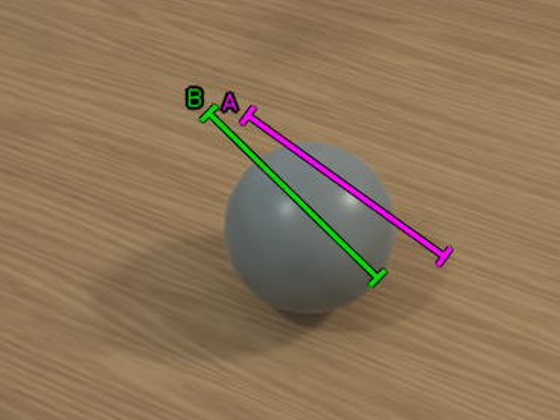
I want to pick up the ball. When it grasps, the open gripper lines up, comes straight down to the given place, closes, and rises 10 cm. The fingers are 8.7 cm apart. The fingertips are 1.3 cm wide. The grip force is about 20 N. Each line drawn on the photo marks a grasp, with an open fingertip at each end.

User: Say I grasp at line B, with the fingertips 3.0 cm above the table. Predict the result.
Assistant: It's held firmly, and lifts cleanly.
